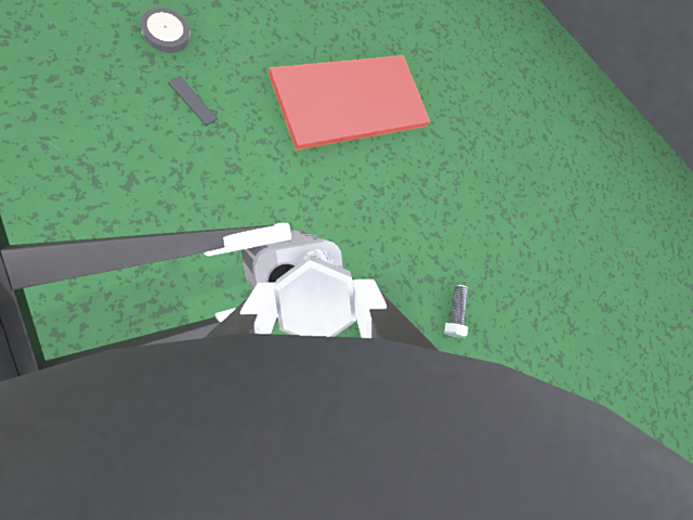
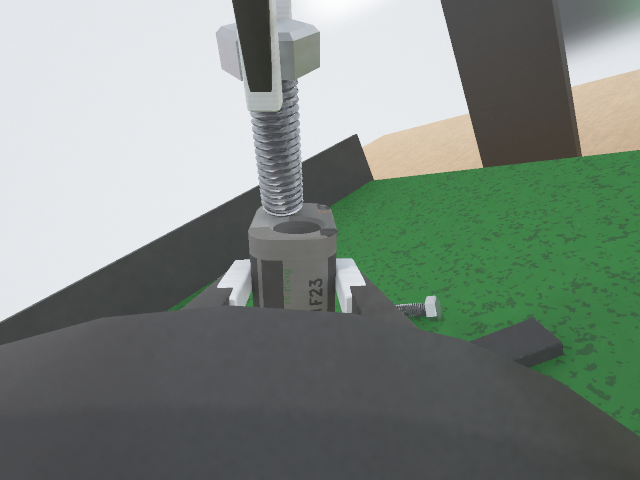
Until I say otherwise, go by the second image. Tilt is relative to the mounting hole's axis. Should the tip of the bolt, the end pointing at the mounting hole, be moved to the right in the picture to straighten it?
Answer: No
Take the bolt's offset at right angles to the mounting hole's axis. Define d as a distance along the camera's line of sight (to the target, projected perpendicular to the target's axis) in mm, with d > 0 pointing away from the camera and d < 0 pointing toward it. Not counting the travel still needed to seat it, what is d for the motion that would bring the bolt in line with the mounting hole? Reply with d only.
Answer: -15.3
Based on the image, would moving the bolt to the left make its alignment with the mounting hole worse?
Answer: Yes
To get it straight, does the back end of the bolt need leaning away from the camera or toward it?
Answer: Away from the camera
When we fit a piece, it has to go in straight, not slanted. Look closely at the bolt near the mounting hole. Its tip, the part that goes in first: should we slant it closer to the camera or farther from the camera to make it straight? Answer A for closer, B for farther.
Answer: A
